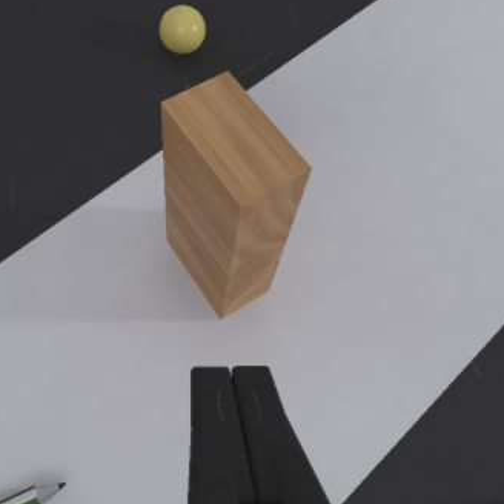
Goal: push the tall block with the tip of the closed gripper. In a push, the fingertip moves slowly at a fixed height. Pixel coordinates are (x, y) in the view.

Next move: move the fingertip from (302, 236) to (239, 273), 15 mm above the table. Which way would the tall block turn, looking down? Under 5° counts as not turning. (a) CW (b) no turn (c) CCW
a
